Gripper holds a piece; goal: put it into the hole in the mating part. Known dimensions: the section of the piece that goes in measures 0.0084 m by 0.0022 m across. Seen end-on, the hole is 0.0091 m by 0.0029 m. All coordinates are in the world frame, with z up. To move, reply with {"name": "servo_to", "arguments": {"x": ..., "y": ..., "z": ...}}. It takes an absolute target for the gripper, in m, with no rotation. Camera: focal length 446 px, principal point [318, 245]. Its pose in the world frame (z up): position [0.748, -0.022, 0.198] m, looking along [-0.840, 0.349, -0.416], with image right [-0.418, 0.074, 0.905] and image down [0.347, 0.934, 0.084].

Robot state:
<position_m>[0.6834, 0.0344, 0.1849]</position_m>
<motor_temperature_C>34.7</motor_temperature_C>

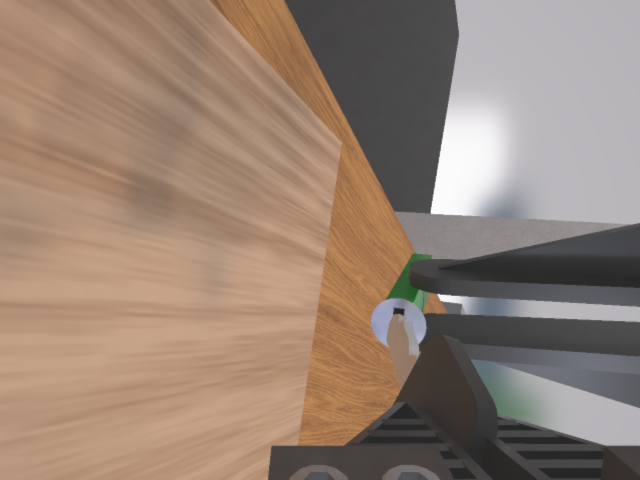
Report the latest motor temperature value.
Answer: 34.7 C

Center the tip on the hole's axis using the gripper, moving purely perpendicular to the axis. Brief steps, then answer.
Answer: Now at [0.6834, 0.0344, 0.1849]
Move by [0.0005, 0.0038, -0.0003]
x: 0.6834 + 0.0005 = 0.6839
y: 0.0344 + 0.0038 = 0.0382
z: 0.1849 - 0.0003 = 0.1846
So: {"name": "servo_to", "arguments": {"x": 0.6839, "y": 0.0382, "z": 0.1846}}
